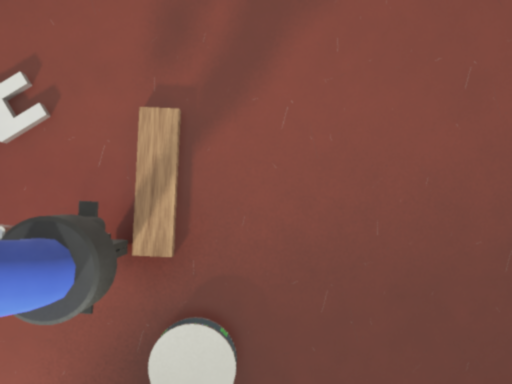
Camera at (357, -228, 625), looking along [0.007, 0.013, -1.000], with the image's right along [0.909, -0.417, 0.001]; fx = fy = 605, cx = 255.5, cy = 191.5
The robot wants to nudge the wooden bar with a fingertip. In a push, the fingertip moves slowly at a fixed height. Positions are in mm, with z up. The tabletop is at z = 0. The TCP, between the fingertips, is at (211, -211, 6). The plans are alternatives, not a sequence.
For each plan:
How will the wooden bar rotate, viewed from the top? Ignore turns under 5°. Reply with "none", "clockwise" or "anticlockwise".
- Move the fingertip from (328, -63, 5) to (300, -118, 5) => none
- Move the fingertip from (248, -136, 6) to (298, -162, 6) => clockwise
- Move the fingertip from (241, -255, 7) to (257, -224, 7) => none
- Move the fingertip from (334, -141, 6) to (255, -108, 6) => anticlockwise
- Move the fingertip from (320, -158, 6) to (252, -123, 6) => anticlockwise
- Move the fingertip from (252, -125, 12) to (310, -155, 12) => clockwise
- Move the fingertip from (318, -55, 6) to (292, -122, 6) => none
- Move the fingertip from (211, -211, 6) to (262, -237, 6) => anticlockwise
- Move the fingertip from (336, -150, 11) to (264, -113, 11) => anticlockwise
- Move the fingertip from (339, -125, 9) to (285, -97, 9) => anticlockwise
